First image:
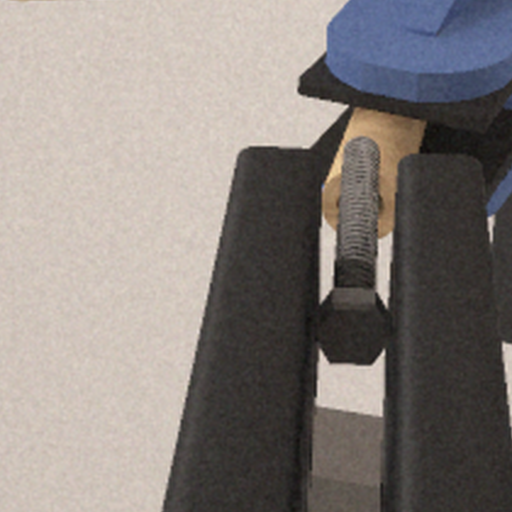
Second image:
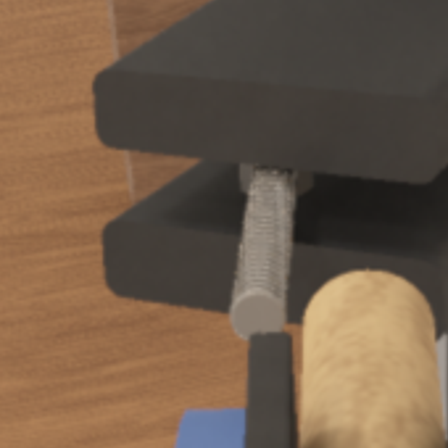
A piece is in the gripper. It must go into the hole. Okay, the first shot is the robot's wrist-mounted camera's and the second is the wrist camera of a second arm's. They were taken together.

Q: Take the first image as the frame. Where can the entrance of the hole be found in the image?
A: (360, 205)
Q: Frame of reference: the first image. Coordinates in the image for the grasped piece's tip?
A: (361, 151)
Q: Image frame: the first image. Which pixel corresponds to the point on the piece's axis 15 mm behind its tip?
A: (356, 252)
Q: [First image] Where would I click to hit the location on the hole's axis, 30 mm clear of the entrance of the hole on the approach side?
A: (281, 442)
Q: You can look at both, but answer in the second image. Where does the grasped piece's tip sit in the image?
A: (257, 318)
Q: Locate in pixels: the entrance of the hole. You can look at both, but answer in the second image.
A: (368, 328)
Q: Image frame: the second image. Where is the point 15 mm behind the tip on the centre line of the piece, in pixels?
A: (270, 213)
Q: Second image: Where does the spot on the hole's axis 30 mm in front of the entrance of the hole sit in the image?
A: (358, 83)
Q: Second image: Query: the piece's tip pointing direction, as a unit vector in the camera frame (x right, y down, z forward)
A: [-0.02, 0.14, -0.99]
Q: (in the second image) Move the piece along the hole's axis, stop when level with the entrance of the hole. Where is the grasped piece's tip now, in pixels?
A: (256, 333)
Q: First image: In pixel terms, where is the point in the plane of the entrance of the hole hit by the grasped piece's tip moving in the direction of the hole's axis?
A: (364, 142)
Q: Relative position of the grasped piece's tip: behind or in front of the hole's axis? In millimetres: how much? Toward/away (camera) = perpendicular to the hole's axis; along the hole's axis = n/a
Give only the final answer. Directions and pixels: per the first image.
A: 5.7 mm in front
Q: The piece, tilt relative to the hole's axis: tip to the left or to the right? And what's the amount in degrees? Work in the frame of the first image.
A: 7.8 degrees left
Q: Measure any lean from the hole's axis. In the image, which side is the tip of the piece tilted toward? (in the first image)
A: Left
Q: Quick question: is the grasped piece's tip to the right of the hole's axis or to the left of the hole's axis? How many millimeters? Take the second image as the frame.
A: 5.8 mm left
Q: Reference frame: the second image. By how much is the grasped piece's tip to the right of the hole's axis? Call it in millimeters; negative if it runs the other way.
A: -5.8
